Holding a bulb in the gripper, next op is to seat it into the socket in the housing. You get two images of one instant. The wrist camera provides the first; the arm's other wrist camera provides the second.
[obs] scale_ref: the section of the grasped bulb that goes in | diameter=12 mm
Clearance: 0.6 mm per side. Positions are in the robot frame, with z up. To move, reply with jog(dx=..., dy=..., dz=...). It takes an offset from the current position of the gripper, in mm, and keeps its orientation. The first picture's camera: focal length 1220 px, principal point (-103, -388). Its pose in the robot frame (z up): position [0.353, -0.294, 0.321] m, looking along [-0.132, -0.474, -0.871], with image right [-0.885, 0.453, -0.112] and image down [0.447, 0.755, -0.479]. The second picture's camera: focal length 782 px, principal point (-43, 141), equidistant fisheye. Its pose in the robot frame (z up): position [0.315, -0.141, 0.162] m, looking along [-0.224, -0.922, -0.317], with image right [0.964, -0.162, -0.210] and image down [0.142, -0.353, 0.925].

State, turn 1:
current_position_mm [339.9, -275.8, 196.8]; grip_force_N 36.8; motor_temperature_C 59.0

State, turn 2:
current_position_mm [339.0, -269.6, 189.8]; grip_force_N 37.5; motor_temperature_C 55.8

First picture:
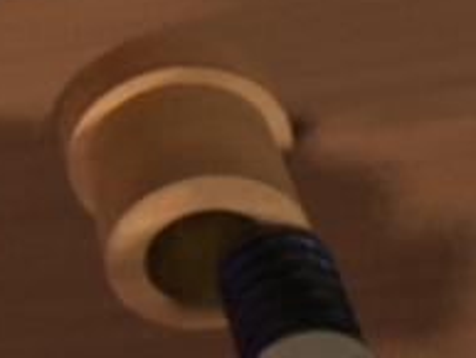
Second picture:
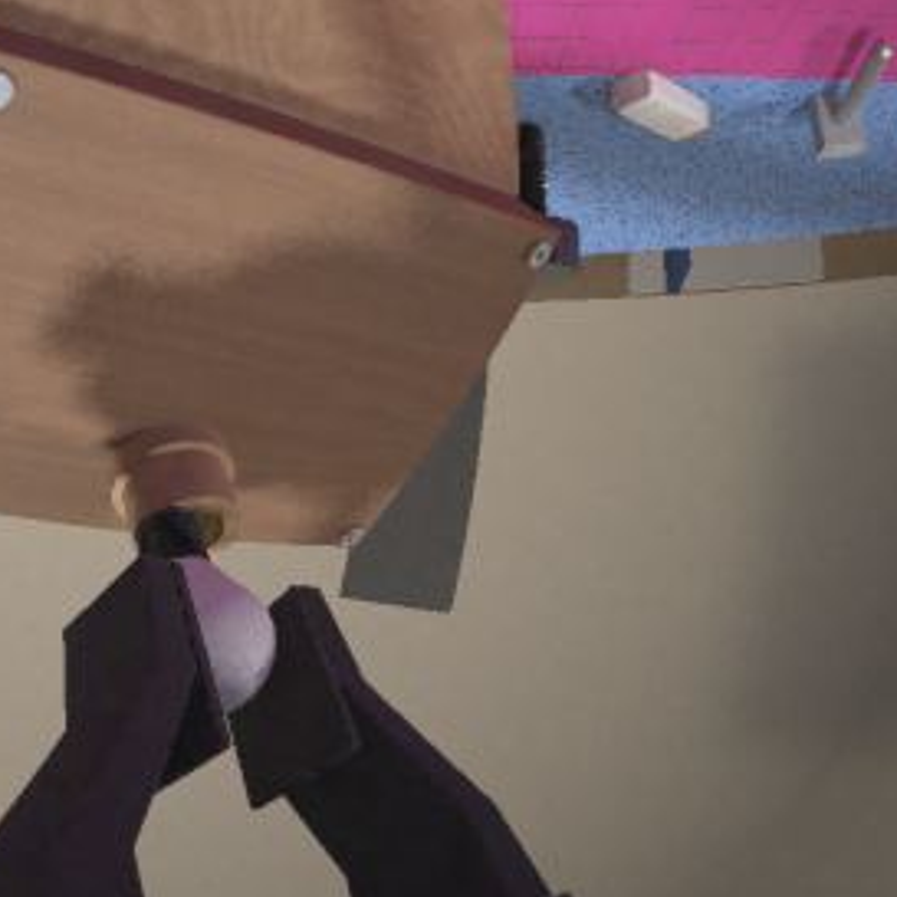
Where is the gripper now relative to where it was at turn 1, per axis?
[-0.9, 6.2, -7.0]

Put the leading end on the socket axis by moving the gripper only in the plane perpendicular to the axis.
jog(dx=5.3, dy=-3.3, dz=1.5)

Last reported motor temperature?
55.8 C
